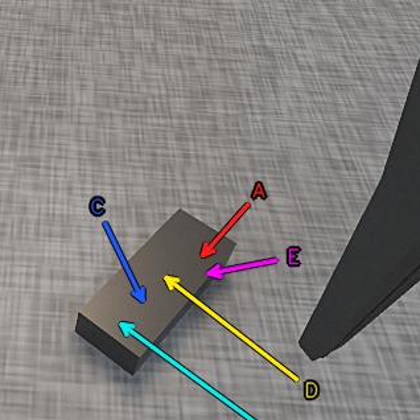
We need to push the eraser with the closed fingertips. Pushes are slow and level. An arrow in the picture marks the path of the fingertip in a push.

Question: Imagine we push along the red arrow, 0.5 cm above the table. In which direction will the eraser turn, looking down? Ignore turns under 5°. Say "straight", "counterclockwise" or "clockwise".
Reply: straight
